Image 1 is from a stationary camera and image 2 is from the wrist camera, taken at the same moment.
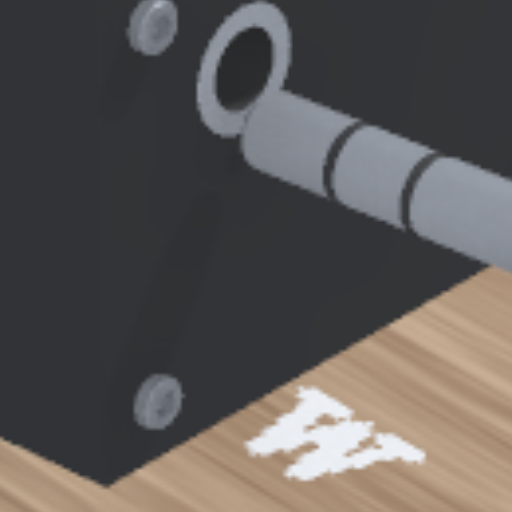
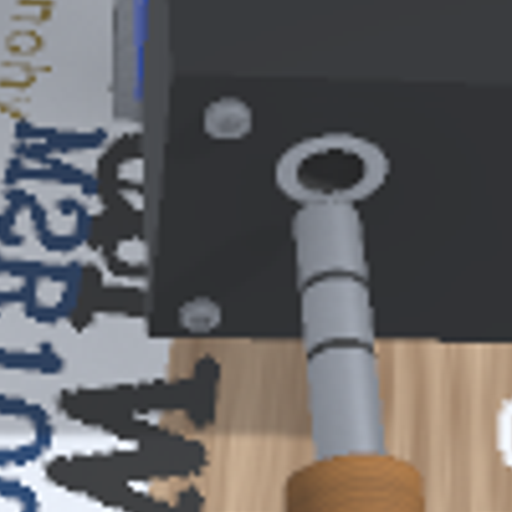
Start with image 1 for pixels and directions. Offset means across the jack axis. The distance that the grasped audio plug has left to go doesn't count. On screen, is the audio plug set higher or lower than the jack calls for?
lower
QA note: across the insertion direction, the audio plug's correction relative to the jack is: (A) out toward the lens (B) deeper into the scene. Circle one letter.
A
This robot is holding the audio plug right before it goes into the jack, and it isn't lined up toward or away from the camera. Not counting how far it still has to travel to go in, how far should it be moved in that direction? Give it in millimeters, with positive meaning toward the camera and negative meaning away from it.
+2.3 mm
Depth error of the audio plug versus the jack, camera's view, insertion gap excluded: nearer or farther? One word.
farther
